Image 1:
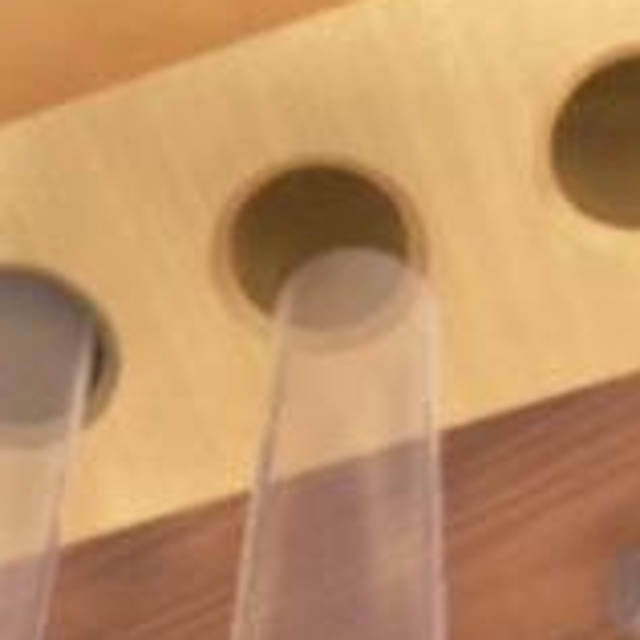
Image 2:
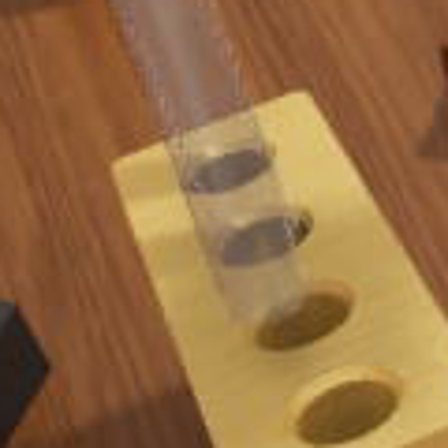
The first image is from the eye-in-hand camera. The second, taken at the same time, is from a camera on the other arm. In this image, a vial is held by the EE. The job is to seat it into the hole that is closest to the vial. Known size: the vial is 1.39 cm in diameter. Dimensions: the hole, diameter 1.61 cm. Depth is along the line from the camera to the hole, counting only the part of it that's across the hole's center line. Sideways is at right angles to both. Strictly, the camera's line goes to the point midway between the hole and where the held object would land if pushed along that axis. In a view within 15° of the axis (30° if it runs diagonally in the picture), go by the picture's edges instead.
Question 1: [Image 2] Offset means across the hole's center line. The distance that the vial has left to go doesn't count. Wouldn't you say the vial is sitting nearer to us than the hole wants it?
Yes

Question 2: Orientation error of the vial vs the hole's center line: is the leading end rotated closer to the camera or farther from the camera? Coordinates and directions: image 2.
Closer

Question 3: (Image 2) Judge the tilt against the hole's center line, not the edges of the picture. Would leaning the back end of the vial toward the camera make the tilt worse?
No
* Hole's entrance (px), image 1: [319, 258]
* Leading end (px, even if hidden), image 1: [356, 317]
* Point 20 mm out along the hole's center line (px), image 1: [321, 369]
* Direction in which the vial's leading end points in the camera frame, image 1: [0.05, -0.54, 0.84]
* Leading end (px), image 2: [269, 304]
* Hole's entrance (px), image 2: [299, 314]
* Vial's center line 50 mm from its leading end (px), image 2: [176, 36]
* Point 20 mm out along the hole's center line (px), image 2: [261, 217]
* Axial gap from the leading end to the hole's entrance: 5.2 mm
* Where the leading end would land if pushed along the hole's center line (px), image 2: [279, 329]
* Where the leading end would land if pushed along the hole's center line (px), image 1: [354, 290]

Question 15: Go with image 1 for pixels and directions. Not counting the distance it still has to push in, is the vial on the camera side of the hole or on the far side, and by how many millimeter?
On the far side, 3.3 mm.

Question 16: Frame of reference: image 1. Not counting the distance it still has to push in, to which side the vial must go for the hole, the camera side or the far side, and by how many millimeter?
To the camera side, 3.3 mm.

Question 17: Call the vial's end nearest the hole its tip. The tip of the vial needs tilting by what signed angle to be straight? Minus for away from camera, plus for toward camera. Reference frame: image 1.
+2°

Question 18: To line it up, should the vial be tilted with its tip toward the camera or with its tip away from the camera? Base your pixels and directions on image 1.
Tilt it 2° with its tip toward the camera.
